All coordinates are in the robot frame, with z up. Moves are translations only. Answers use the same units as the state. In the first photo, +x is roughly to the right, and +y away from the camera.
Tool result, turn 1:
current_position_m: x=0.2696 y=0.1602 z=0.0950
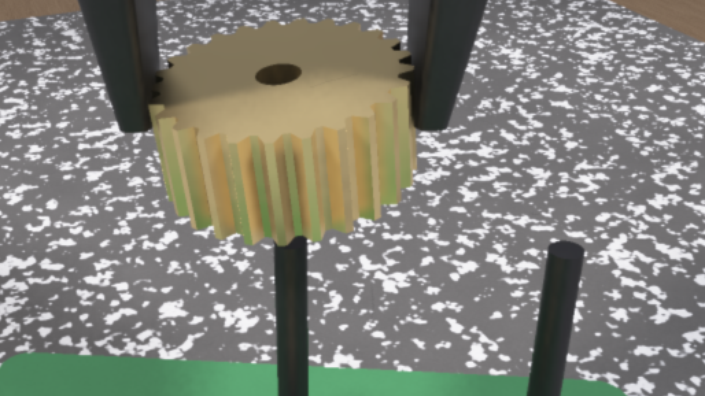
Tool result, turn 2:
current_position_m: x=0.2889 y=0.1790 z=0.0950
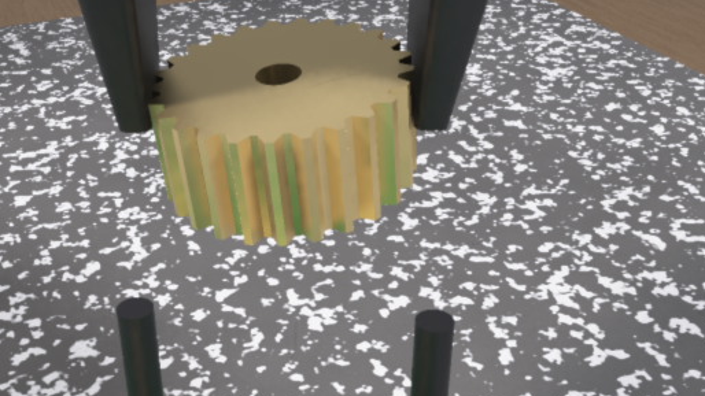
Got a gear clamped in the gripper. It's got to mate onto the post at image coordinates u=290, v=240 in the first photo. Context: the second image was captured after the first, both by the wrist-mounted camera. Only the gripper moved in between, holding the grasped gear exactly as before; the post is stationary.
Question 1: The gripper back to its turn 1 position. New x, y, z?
x=0.2696 y=0.1602 z=0.0950
